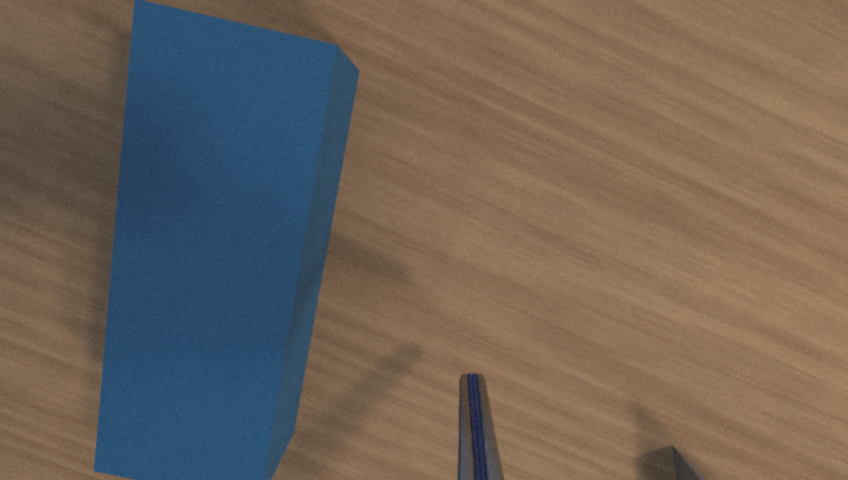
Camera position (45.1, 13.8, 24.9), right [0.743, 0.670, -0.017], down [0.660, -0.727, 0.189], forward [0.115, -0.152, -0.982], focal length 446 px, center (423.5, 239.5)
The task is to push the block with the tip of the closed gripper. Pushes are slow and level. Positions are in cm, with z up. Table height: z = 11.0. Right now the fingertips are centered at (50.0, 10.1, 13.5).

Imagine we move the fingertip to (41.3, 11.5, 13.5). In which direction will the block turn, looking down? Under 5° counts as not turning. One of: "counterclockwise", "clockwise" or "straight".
counterclockwise
